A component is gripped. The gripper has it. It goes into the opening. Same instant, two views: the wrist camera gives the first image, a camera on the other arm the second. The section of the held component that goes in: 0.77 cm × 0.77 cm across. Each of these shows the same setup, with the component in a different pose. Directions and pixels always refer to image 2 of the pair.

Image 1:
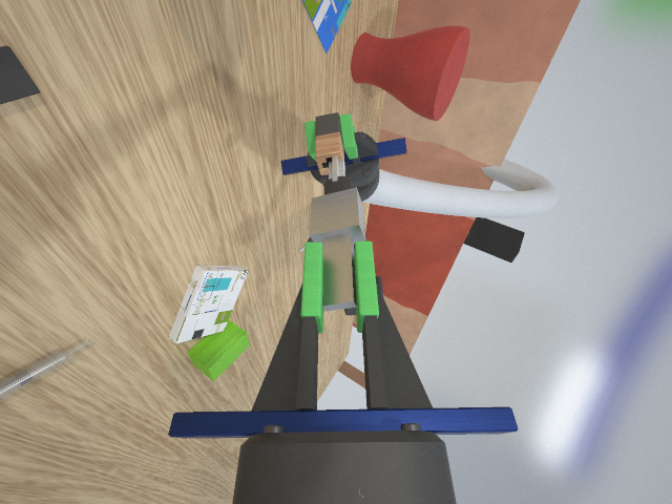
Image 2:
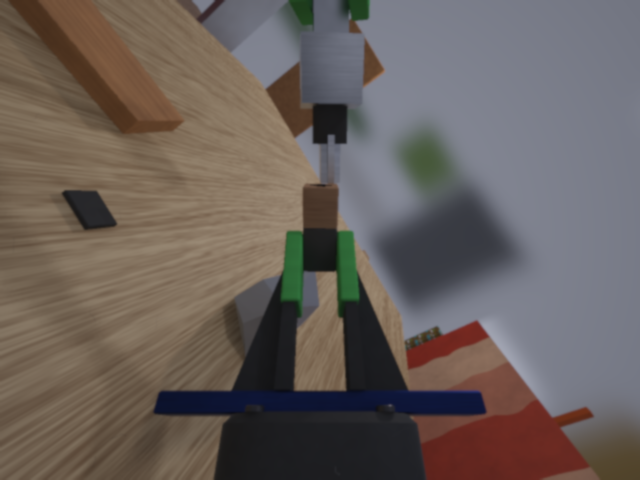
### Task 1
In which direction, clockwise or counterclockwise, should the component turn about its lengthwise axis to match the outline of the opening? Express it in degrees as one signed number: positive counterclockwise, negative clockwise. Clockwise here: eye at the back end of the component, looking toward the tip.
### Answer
-7.0

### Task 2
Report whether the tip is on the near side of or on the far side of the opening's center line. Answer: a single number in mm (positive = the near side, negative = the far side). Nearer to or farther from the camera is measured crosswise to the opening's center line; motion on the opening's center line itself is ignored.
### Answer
-1

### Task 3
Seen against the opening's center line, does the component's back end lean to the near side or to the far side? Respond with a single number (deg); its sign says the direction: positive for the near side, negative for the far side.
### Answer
-1.4

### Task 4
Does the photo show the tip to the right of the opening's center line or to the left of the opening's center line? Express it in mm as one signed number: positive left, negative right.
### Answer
-3

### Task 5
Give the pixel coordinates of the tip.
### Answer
[329, 182]

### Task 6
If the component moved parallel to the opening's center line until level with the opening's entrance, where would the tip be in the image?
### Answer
[329, 185]

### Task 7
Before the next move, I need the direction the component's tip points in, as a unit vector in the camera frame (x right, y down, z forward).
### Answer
[0.00, 0.96, 0.28]

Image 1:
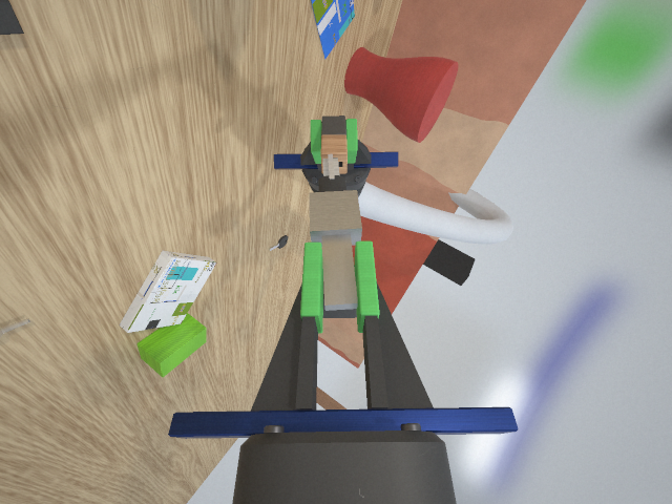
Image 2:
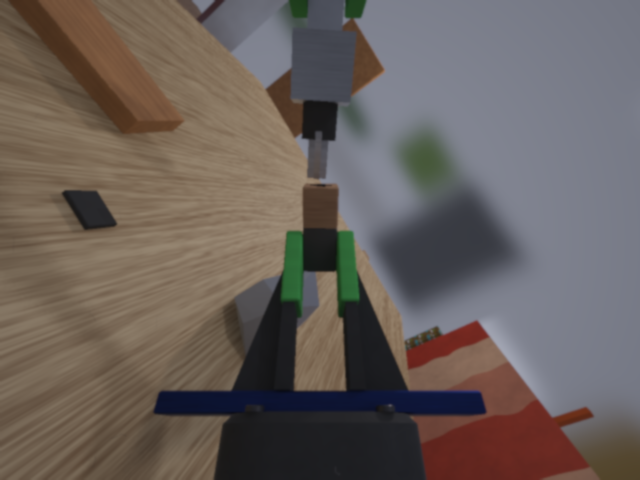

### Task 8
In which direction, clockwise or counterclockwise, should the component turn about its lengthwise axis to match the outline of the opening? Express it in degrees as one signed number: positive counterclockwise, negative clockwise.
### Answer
-0.7

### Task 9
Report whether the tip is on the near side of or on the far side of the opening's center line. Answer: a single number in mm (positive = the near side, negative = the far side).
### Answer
-5

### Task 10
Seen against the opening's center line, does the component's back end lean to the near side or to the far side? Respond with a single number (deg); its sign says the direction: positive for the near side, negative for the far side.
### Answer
1.7

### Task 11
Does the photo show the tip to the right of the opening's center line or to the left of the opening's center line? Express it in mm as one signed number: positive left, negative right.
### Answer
2

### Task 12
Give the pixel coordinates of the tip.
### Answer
[316, 178]

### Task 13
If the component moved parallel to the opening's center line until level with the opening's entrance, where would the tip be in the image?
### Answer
[316, 183]

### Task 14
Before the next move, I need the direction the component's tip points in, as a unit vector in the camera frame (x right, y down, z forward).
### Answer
[-0.06, 0.94, 0.33]
